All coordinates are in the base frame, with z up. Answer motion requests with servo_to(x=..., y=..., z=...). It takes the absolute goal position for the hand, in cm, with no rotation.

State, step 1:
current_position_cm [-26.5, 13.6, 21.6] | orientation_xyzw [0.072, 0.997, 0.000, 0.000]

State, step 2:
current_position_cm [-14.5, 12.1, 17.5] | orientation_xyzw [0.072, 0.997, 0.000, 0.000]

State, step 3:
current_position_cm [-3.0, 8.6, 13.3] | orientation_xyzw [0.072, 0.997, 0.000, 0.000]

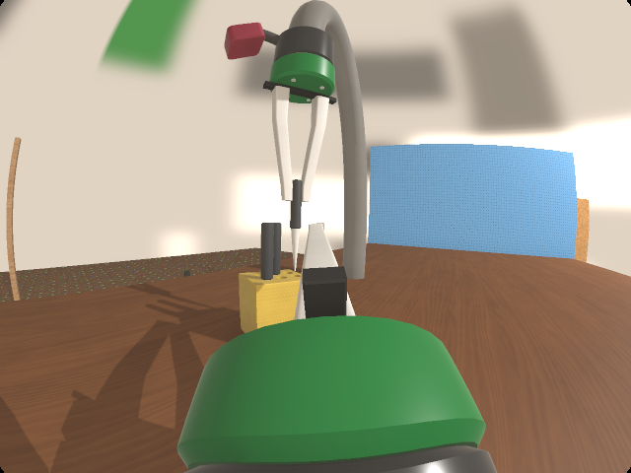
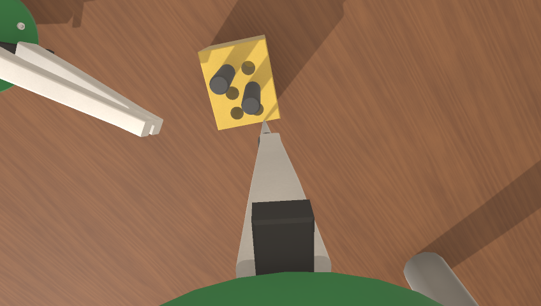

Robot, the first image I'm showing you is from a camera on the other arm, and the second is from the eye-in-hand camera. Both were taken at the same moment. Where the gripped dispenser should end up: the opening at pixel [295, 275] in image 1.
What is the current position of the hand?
[-3.0, 8.6, 13.3]

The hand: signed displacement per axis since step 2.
[11.5, -3.5, -4.2]

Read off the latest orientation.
[0.072, 0.997, 0.000, 0.000]
